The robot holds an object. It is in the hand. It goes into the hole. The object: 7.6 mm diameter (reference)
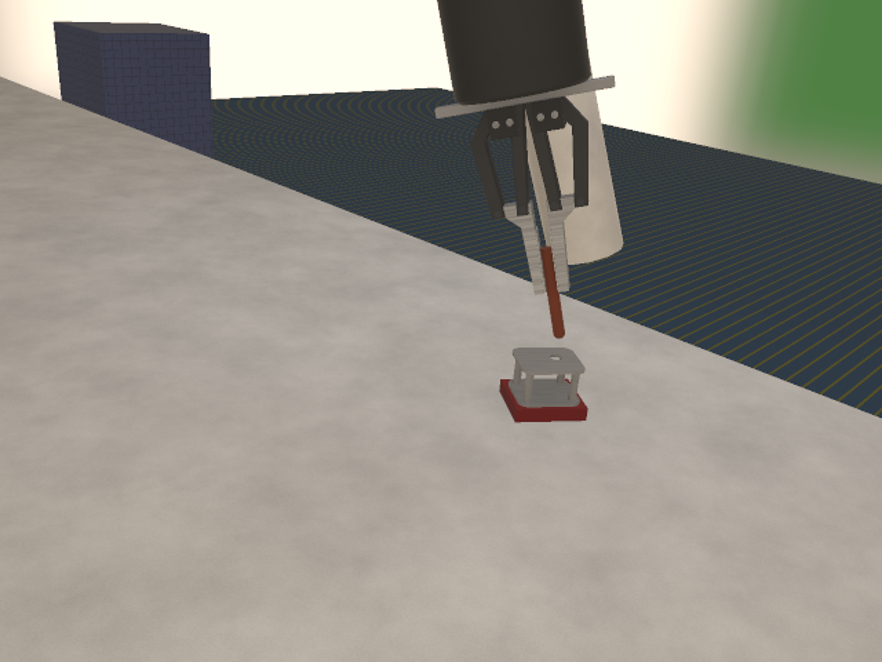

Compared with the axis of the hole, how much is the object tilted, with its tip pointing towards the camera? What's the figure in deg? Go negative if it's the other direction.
+1

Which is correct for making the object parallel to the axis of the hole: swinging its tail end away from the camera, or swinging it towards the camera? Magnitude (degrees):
1° towards
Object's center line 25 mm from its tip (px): (554, 301)
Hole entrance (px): (556, 357)
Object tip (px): (559, 338)
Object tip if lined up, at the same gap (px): (558, 341)
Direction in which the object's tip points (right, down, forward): [0.19, 0.93, 0.33]

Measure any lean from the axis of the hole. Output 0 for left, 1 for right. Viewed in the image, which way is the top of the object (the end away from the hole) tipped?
0

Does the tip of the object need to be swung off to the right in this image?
No.
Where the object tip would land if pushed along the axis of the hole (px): (557, 354)
